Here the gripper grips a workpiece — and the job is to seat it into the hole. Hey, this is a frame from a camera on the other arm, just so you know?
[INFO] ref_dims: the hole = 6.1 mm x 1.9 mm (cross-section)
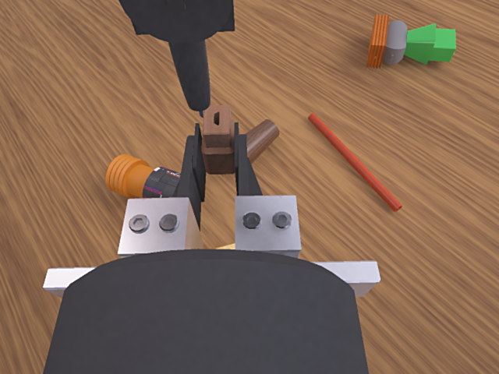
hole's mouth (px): [216, 118]
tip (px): [202, 113]
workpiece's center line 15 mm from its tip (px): [195, 80]
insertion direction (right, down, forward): [0.01, 0.51, 0.86]
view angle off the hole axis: 42 deg
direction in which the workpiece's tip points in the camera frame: [0.01, 0.44, 0.90]
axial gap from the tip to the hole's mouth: 3.1 mm
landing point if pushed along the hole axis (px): [203, 119]
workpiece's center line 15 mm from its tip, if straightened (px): [195, 77]

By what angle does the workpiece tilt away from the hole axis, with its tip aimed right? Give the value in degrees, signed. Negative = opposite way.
1

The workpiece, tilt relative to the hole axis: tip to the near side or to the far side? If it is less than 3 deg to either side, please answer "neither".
far side

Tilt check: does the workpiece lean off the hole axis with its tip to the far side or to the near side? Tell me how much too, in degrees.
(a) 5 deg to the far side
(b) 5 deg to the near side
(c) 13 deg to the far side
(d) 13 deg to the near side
a

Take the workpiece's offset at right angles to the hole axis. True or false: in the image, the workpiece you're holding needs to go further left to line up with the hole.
False

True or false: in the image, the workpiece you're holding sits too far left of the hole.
True
